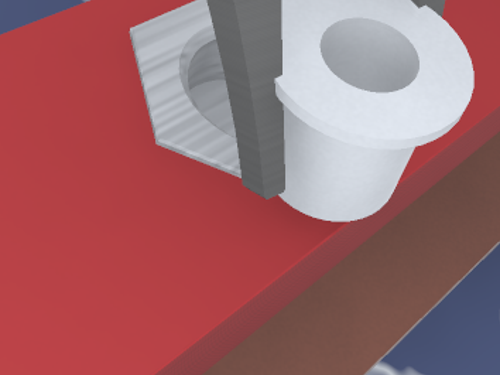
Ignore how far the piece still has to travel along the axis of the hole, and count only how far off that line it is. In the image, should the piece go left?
Yes

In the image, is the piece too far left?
No

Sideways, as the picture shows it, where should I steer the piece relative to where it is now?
Further left

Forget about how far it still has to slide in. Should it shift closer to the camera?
No

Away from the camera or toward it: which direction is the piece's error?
Toward the camera.

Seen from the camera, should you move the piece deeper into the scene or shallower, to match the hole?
Deeper

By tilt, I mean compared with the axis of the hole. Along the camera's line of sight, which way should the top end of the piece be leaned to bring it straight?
Away from the camera

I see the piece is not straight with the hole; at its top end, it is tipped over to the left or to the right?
It is tipped to the left.

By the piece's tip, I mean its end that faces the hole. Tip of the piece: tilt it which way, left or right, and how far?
6.8° to the left

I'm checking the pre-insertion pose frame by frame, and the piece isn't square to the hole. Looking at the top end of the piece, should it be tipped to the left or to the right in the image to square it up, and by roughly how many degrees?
To the right, about 6.8°
